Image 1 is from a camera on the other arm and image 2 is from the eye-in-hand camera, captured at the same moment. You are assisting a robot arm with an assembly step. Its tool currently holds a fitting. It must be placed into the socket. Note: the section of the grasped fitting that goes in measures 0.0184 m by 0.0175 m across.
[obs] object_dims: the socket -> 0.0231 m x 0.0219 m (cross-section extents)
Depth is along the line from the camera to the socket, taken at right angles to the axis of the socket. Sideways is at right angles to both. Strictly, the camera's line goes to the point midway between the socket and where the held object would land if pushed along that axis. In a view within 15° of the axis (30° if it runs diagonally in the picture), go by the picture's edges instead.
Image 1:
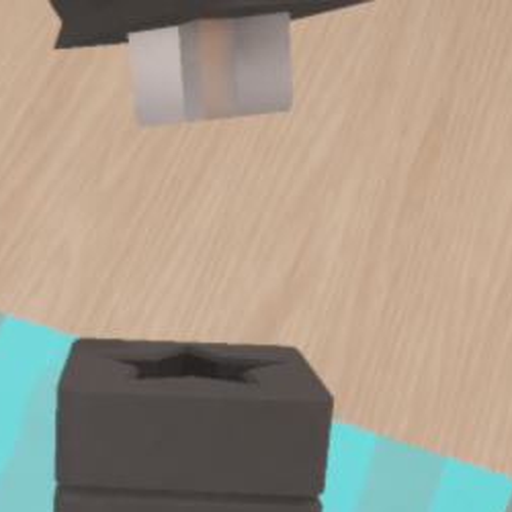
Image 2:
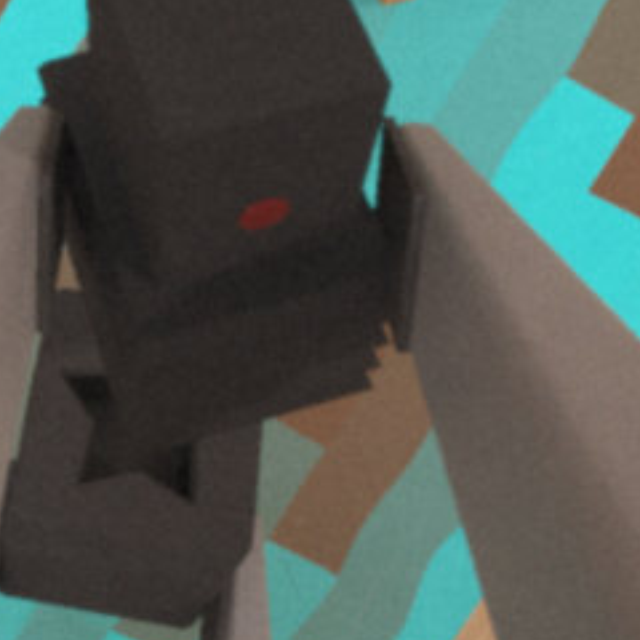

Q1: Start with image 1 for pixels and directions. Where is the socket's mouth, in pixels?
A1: [189, 364]

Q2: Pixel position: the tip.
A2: [216, 119]

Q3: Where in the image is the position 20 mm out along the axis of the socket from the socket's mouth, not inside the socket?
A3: [199, 201]

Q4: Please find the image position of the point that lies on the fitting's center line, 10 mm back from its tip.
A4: [211, 29]

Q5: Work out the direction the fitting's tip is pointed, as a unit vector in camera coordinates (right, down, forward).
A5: [0.11, 0.95, 0.30]

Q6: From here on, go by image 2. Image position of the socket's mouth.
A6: [147, 416]

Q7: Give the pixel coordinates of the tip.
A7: [198, 319]

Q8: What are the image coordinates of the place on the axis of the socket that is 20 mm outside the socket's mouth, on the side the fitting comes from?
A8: [171, 359]

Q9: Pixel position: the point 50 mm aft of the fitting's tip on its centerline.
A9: [222, 85]

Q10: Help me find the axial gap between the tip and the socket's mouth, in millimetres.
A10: 29.5 mm

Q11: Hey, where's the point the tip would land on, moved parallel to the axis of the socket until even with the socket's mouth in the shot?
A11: [159, 407]

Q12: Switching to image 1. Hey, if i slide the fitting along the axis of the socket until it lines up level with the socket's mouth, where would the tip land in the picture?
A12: [201, 362]

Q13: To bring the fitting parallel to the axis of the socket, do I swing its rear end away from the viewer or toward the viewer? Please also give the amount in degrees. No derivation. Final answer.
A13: away, 1°

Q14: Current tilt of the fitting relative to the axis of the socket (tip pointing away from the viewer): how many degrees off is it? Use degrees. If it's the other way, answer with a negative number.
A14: 1

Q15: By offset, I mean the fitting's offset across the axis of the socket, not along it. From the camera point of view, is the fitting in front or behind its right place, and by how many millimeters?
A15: Behind, 1.6 mm

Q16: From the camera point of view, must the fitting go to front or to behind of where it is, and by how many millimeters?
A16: To front, 1.6 mm

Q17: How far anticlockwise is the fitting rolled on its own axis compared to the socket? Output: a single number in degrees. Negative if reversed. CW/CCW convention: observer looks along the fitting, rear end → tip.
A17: 25

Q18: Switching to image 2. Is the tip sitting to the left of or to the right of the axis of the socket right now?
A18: right

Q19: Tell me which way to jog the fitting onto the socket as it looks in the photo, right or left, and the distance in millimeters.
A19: Left, 1.1 millimeters

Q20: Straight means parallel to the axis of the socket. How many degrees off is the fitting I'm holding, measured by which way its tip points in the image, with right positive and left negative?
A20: 7°

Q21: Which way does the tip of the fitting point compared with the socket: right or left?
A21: Right
